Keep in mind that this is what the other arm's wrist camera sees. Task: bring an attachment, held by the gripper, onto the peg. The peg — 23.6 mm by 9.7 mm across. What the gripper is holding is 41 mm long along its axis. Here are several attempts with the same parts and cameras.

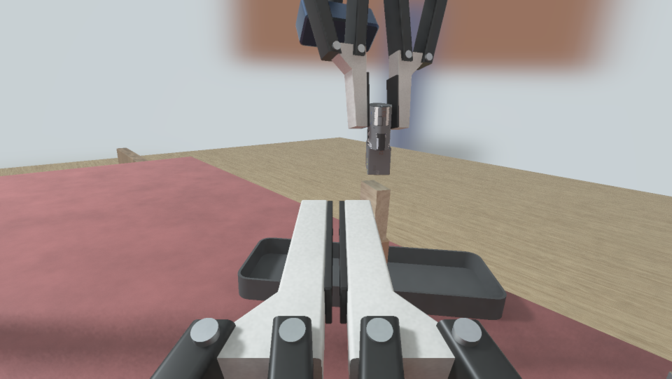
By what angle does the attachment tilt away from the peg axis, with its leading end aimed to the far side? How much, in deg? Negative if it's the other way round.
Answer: +2
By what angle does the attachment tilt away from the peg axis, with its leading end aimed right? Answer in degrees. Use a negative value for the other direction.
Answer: +2
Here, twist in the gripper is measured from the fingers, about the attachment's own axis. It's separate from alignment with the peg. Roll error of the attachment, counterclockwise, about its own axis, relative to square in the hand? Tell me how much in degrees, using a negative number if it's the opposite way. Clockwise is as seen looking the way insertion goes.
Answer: -23
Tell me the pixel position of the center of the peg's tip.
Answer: [375, 185]

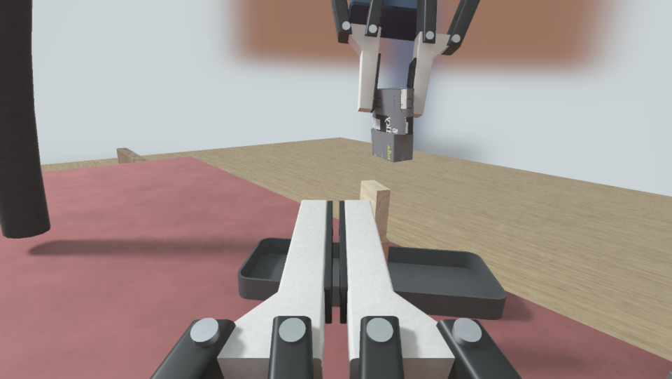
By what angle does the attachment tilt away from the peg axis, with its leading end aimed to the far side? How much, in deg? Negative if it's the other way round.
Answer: +3
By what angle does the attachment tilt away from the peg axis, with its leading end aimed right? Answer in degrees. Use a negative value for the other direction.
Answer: +5
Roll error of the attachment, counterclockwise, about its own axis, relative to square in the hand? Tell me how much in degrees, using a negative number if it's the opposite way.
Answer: +23
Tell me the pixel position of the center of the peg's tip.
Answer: [375, 185]

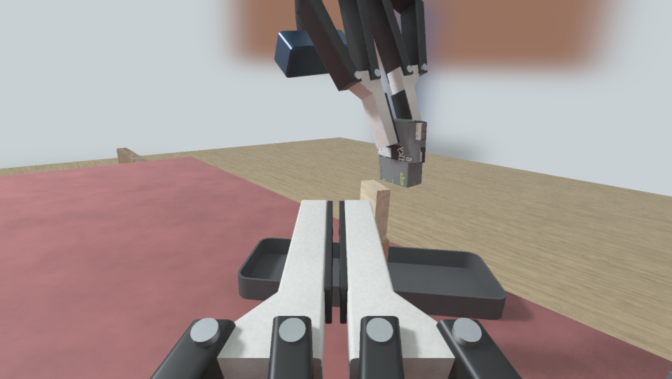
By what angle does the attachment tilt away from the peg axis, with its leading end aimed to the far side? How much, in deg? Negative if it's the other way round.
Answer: +2
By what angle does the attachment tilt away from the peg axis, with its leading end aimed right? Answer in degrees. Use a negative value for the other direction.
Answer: +4
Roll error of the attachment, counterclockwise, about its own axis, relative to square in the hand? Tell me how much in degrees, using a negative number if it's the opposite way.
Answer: 0
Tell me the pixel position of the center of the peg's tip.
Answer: [375, 185]

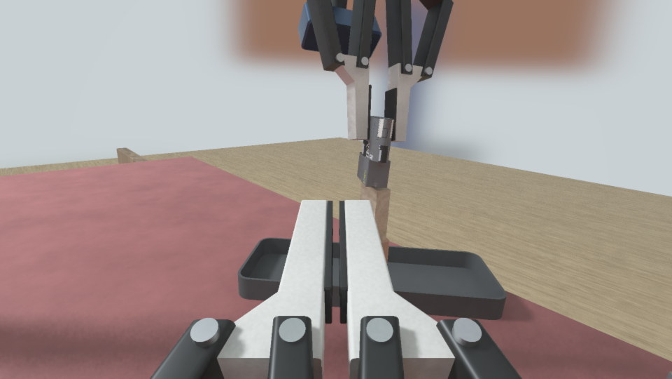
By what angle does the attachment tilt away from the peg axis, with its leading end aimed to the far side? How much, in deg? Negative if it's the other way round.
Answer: -2
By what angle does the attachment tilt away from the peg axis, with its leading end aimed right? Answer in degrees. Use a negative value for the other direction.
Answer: -3
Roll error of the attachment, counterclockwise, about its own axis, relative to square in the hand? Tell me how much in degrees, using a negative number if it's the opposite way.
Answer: -13
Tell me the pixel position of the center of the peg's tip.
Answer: [375, 185]

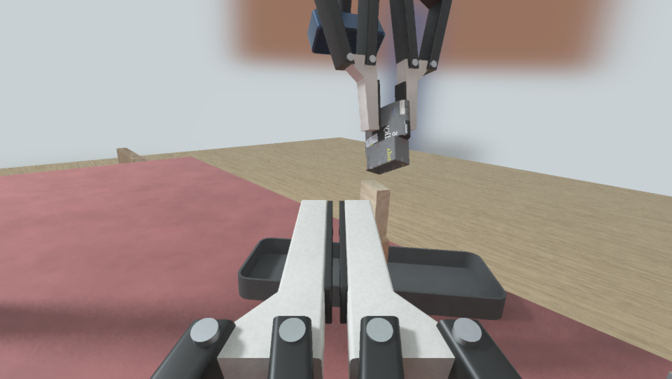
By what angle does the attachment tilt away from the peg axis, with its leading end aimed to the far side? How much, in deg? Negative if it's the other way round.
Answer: -32
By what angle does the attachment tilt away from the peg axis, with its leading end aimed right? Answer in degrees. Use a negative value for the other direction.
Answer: +5
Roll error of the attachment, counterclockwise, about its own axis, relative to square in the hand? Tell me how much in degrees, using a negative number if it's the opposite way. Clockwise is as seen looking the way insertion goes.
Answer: +18
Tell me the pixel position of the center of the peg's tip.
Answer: [375, 185]

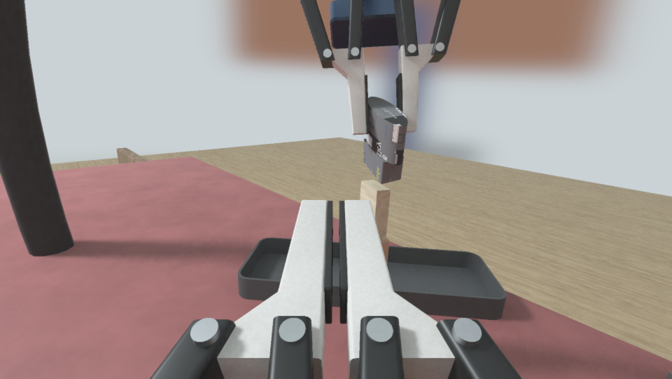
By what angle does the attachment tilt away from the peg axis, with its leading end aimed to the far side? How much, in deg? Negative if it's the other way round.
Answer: +22
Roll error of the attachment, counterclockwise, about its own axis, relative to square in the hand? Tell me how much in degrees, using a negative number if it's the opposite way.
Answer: +21
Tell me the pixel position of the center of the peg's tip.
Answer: [375, 185]

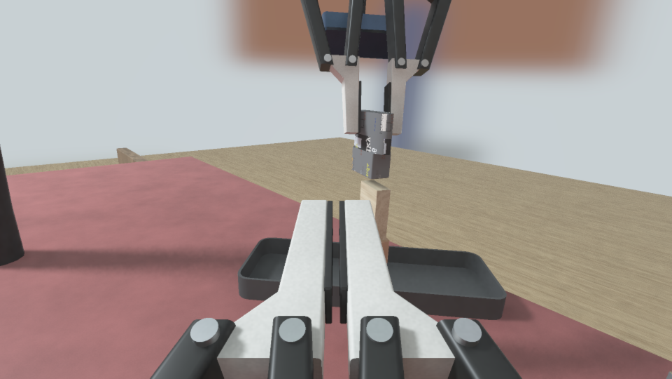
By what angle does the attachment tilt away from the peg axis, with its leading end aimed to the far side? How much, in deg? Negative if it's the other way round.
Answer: 0
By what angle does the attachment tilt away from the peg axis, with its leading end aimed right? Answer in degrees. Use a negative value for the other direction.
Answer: 0
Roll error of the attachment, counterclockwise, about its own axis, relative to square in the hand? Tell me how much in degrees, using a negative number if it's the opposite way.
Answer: +19
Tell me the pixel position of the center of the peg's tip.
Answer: [375, 185]

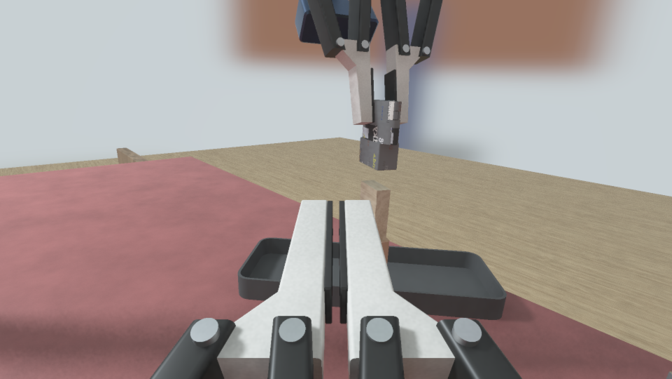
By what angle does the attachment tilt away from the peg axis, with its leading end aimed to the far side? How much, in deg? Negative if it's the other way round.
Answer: 0
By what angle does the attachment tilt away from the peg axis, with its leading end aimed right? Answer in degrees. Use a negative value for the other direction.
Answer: 0
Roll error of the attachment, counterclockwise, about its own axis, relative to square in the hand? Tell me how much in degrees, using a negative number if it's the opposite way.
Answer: 0
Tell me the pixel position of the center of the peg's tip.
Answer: [375, 185]
